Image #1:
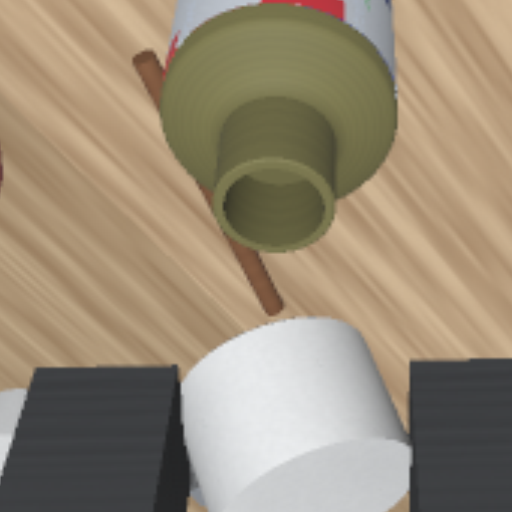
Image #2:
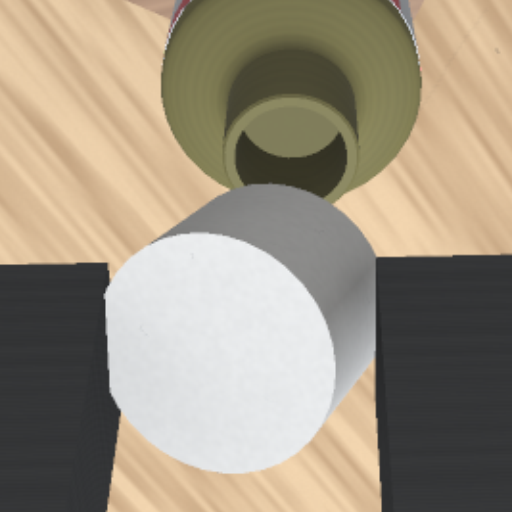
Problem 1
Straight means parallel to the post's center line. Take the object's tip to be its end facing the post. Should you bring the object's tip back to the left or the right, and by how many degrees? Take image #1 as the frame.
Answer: The right, 21°
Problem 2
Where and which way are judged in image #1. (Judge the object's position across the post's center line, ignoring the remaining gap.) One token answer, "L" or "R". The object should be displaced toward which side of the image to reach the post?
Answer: L
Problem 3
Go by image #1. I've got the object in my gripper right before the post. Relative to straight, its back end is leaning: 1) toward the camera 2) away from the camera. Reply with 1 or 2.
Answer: 2
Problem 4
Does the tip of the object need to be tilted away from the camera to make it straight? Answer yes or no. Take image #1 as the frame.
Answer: yes
